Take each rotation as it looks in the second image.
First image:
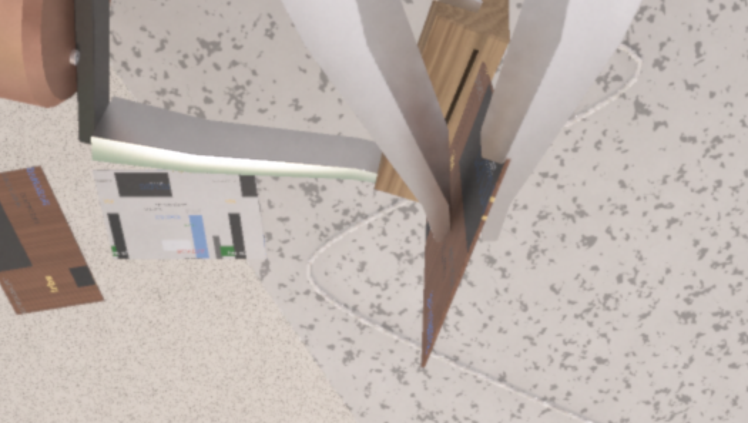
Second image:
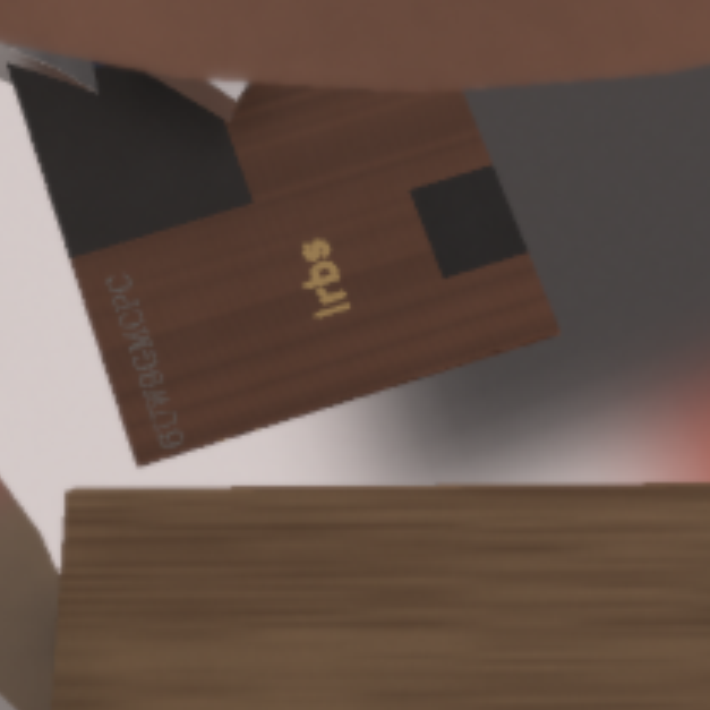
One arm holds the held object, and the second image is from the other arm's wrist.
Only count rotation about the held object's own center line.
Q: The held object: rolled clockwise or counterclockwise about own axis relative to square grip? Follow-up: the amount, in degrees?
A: counterclockwise, 21°
